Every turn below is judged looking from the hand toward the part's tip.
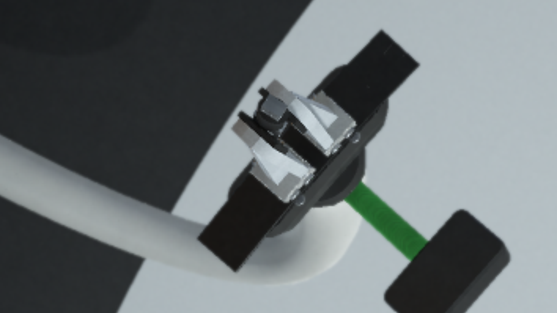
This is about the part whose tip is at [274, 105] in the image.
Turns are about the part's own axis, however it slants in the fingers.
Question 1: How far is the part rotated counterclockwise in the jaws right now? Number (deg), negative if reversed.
-9
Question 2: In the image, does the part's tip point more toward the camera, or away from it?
toward
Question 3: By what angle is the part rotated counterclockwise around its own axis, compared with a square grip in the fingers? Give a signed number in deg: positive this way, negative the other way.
-9
